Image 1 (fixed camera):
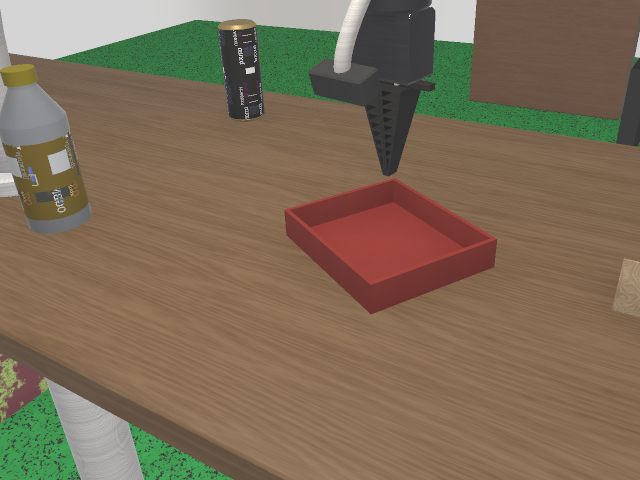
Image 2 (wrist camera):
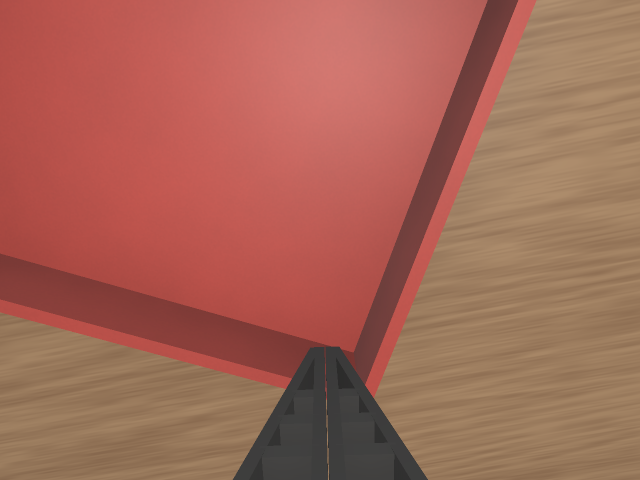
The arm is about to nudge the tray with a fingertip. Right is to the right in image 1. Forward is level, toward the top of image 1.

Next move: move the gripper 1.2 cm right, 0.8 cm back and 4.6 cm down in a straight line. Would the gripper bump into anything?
Yes.
